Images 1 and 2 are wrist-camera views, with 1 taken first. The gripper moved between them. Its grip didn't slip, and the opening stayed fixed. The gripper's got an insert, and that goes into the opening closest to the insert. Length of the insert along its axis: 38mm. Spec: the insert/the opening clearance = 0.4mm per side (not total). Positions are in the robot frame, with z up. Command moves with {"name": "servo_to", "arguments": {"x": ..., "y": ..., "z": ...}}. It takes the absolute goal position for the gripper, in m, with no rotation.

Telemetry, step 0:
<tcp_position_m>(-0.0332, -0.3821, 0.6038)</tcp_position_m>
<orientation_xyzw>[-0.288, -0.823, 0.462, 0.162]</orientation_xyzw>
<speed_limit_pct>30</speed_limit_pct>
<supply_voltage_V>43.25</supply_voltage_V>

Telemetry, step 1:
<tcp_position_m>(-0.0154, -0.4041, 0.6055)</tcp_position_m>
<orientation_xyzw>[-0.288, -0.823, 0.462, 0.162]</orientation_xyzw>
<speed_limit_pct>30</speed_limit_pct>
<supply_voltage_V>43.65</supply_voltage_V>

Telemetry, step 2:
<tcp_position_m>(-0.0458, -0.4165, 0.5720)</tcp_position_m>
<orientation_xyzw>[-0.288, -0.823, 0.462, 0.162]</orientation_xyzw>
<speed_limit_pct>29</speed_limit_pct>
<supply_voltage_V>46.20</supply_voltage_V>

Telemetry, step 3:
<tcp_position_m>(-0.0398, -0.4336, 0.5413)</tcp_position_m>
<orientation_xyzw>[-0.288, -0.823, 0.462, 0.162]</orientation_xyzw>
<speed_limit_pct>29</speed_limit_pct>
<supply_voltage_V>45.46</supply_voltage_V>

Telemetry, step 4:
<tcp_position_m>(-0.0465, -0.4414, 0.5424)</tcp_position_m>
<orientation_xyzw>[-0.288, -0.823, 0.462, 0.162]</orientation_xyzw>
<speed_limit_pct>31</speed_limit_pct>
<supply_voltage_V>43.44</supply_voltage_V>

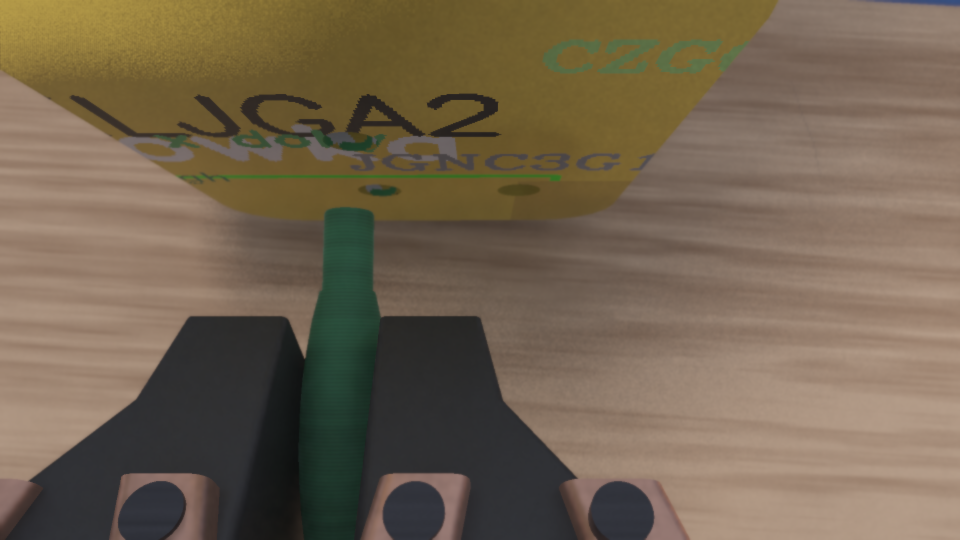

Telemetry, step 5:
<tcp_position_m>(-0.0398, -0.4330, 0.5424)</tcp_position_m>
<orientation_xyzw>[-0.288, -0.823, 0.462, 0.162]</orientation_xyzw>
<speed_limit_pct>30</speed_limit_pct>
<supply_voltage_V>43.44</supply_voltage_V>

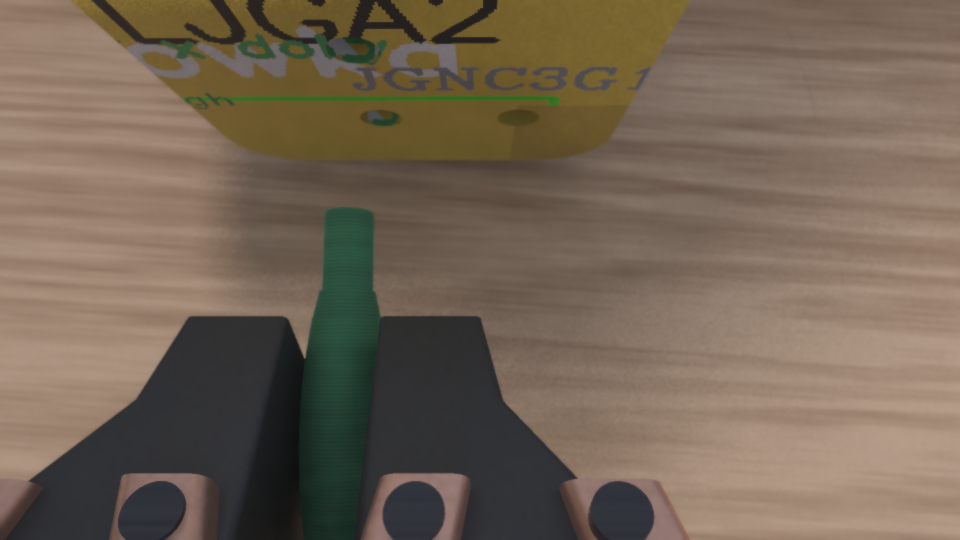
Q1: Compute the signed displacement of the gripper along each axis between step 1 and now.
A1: (-0.0244, -0.0289, -0.0631)

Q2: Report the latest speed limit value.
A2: 30%
